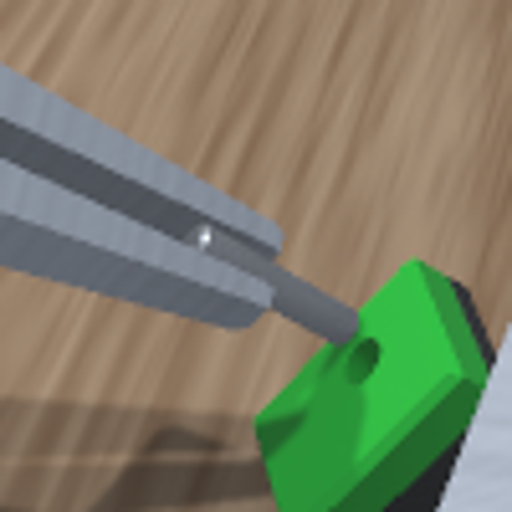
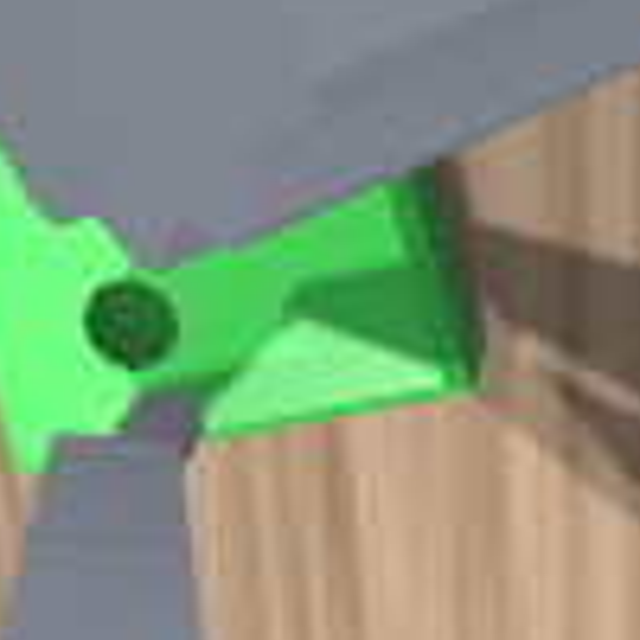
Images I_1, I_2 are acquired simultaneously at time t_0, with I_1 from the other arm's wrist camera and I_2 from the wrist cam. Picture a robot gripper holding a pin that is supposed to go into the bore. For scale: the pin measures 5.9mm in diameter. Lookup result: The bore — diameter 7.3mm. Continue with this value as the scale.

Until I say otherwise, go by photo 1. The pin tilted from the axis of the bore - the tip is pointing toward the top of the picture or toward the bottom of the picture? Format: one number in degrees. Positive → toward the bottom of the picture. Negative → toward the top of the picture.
0
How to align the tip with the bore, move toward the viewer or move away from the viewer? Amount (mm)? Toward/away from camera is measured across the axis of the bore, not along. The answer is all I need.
7.3 mm toward
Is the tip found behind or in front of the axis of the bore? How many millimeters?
7.3 mm behind
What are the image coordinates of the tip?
[347, 329]
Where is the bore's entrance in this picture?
[362, 361]
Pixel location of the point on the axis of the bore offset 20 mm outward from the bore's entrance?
[255, 301]
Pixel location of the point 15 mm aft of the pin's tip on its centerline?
[269, 284]
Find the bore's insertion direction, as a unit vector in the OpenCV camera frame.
[0.65, 0.39, 0.65]
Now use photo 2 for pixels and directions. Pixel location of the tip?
[167, 419]
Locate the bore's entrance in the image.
[130, 324]
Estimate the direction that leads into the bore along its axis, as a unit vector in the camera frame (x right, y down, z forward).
[0.26, -0.38, 0.89]
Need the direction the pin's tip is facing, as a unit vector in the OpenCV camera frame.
[0.26, -0.38, 0.89]
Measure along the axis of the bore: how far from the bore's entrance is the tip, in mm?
0.1 mm
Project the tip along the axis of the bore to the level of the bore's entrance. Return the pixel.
[167, 418]
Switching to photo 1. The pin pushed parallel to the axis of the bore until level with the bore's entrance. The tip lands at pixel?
[348, 329]
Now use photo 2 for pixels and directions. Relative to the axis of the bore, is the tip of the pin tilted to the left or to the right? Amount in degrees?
Hard to tell from this view: somewhere between 4° left and 28° right. A closer look or another angle would help.
